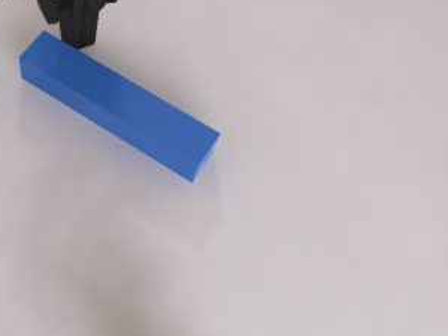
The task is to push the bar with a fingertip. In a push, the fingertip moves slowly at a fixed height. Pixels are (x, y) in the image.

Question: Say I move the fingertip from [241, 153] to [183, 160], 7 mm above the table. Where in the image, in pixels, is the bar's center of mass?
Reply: [115, 104]

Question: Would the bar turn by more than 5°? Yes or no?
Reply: Yes
